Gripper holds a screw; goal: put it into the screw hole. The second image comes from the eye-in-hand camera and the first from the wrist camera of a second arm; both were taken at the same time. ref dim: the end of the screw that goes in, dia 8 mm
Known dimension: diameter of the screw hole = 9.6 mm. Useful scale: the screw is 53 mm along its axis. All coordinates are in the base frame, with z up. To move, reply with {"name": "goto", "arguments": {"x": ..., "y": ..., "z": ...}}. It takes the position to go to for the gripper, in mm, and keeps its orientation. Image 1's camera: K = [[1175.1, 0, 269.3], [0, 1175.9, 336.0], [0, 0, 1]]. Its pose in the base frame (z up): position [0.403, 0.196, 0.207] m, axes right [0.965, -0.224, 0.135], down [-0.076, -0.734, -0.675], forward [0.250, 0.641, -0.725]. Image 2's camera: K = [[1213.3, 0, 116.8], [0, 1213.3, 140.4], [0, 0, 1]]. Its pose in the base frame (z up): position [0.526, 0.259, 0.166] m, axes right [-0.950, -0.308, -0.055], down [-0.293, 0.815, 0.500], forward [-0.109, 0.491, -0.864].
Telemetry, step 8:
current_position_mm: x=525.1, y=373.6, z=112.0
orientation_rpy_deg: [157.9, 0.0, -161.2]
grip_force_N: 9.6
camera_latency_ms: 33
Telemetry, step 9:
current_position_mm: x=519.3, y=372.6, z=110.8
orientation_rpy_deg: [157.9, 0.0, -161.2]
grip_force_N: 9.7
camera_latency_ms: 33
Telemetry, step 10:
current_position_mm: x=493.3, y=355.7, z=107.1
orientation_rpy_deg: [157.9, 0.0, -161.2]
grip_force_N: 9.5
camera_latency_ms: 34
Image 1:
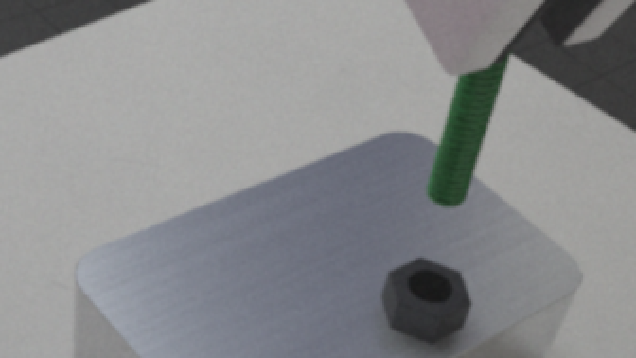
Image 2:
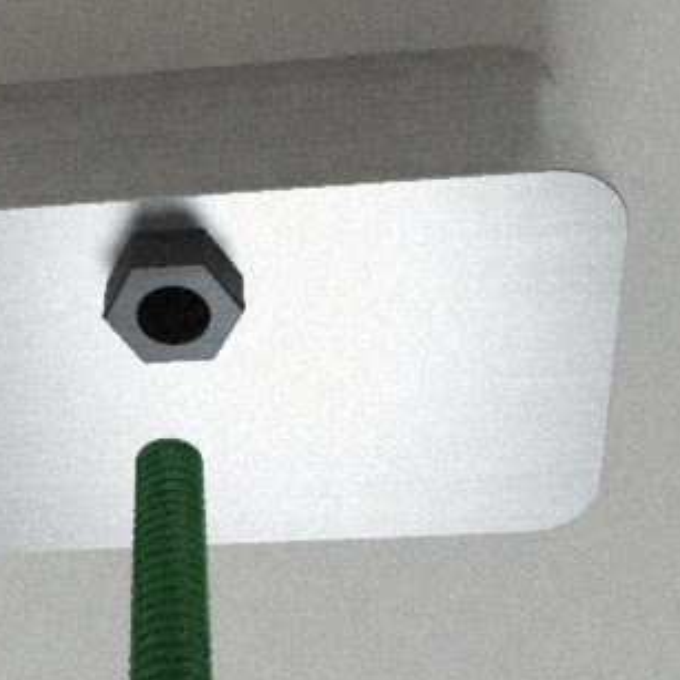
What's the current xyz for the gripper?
x=493.3, y=355.7, z=107.1
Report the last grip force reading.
9.5 N
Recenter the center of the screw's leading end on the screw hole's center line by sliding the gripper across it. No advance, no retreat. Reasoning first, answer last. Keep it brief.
Now at x=493.3, y=355.7, z=107.1
Move by x=1.1, y=-3.5, z=0.0
x: 493.3 + 1.1 = 494.4
y: 355.7 - 3.5 = 352.2
z: 107.1 + 0.0 = 107.1
Answer: {"name": "goto", "arguments": {"x": 494.4, "y": 352.2, "z": 107.1}}
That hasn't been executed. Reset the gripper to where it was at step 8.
{"name": "goto", "arguments": {"x": 525.1, "y": 373.6, "z": 112.0}}
